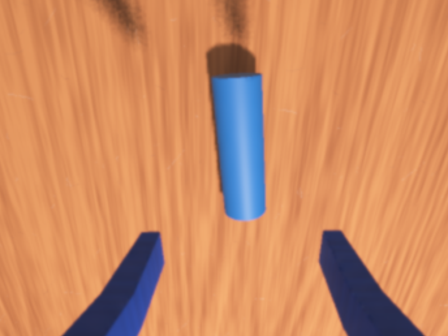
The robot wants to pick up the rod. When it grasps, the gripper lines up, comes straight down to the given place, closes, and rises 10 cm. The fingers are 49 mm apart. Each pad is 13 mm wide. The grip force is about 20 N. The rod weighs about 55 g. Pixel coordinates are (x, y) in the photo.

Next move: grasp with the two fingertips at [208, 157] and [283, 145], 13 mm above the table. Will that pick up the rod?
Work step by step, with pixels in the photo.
Way in: clear.
The fingers overlap it by 16 mm from their tips.
Width at the pads: 29 mm
Once gripped, the pads press on it about 5° from head-on.
Weight: about 55 g
Center of mass: [241, 149], 2 mm horizontally from the middle of where it's gripped
The pads can hold that.
Answer: Yes.
